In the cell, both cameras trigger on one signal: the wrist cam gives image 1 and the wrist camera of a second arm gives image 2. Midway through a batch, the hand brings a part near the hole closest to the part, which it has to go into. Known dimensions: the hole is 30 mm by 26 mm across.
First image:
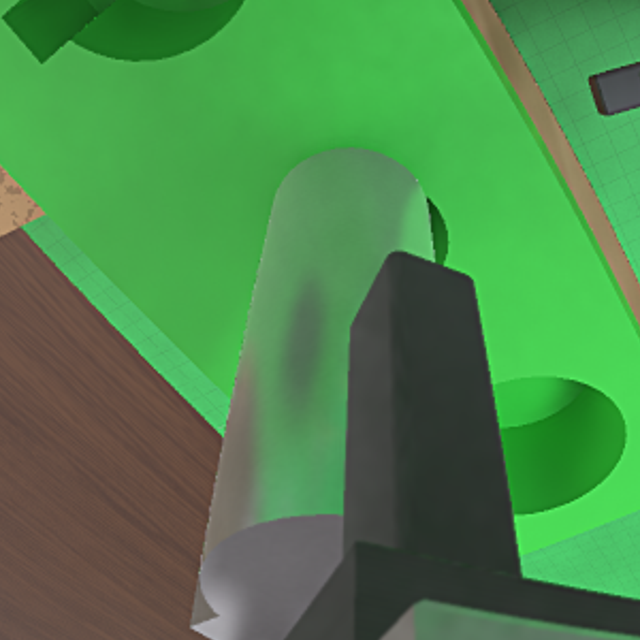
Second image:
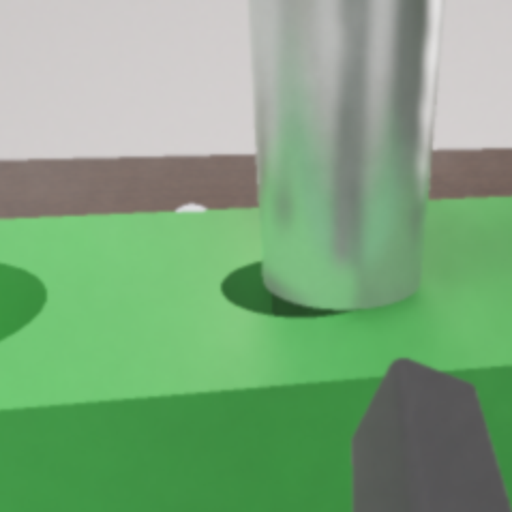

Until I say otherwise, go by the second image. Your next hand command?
Twist the part 4.8° clockwise, as seen from its rear end. Shift the part 6.5 mm left and 0.8 mm closer to the camera. Then guide it straight in.
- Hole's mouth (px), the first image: (370, 245)
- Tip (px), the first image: (350, 218)
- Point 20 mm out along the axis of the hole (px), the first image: (370, 319)
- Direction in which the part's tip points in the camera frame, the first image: [0.00, -0.64, 0.77]
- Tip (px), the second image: (342, 277)
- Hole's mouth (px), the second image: (301, 284)
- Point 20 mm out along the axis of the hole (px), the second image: (298, 146)
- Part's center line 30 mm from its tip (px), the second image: (345, 55)
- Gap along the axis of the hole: 0.9 mm
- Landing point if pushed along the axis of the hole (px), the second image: (342, 282)
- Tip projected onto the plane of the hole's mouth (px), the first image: (350, 215)
